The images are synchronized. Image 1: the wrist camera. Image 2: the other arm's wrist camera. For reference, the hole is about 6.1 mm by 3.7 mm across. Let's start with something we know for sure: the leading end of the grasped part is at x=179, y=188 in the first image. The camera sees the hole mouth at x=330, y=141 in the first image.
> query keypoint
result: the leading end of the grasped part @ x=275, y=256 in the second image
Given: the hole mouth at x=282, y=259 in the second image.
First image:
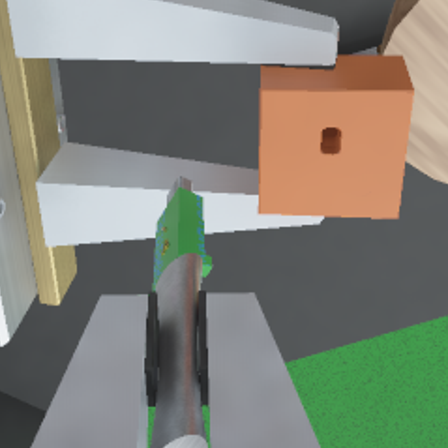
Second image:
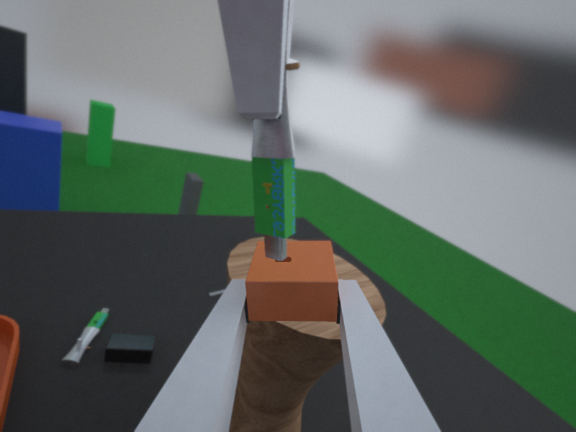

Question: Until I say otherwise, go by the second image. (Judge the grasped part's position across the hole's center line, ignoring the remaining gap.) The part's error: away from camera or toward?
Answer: Toward the camera.

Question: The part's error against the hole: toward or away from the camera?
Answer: Toward

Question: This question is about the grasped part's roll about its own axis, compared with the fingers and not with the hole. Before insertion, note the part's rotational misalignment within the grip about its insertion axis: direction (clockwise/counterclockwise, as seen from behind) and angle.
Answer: Clockwise, 30°

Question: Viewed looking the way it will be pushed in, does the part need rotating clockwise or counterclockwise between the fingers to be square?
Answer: counterclockwise

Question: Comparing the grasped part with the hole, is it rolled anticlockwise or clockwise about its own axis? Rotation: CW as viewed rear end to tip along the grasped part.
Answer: Clockwise

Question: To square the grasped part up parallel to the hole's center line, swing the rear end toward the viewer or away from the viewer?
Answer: Toward

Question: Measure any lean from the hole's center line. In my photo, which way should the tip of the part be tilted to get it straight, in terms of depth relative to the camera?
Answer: Away from the camera

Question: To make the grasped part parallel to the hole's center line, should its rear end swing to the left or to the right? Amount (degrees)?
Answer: Left, 1 degree

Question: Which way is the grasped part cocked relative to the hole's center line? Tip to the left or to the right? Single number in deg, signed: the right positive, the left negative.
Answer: -1
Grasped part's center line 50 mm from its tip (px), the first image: x=177, y=406
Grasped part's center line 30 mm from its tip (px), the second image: x=272, y=135
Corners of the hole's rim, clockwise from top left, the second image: x=275, y=256, x=291, y=256, x=291, y=261, x=274, y=261
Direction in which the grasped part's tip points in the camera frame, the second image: [0.02, 0.96, 0.29]
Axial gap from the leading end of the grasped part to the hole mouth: 17 mm
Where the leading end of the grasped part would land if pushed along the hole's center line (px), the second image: x=278, y=311
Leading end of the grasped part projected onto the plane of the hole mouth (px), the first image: x=188, y=140
